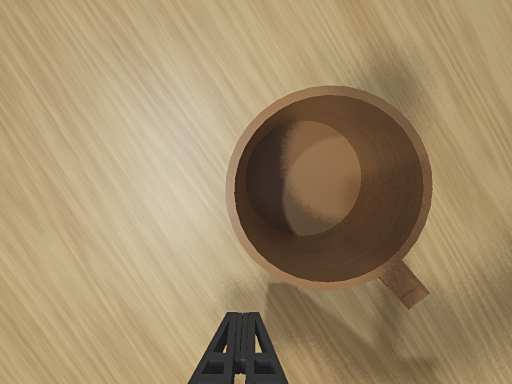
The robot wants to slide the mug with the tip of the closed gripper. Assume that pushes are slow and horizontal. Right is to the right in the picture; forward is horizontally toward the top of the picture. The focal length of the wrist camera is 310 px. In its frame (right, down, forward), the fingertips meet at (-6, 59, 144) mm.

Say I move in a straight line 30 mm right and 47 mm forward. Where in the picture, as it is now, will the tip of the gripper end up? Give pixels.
(310, 219)

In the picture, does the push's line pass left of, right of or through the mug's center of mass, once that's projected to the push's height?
Through it

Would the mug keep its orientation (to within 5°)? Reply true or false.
true

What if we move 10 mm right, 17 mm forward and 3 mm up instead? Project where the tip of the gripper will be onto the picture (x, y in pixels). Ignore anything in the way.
(266, 286)
